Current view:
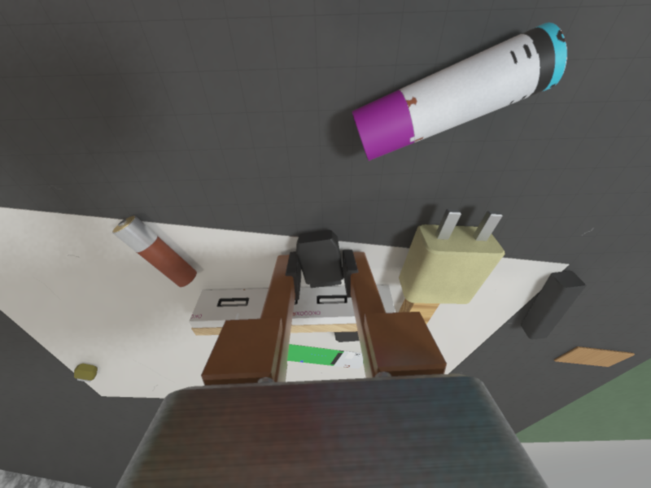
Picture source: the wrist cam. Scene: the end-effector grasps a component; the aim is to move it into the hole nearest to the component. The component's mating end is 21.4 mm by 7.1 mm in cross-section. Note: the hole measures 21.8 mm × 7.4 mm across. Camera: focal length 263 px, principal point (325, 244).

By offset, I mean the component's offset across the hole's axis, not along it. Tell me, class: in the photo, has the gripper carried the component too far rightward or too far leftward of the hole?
It has carried it too far leftward.
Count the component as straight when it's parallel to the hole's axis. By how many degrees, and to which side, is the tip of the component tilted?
7° to the right
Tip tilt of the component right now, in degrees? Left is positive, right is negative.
-7°
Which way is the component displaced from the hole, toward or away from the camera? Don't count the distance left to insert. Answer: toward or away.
away
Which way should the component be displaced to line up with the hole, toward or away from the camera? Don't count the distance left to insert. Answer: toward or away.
toward
